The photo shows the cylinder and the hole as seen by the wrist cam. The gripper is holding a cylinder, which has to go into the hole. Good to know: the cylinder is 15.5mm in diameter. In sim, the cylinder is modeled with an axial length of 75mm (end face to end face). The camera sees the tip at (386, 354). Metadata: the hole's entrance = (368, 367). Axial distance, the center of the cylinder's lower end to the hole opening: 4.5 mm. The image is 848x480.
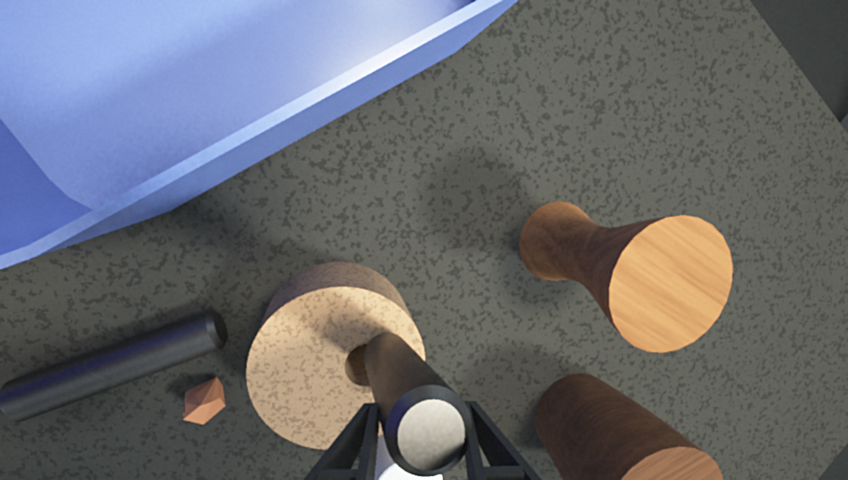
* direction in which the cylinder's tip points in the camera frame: [-0.19, 0.08, 0.98]
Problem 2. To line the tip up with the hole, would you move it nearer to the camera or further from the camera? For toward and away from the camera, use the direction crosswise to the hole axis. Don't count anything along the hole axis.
further
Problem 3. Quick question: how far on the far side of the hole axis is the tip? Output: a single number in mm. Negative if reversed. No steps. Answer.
-5.2
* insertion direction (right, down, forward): [-0.21, -0.19, 0.96]
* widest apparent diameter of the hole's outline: 48 px
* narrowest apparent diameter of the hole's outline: 43 px
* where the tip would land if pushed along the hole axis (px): (384, 348)
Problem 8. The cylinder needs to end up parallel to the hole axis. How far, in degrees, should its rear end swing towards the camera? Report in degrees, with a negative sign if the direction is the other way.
-16
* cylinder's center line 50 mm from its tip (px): (408, 394)
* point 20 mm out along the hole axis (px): (374, 398)
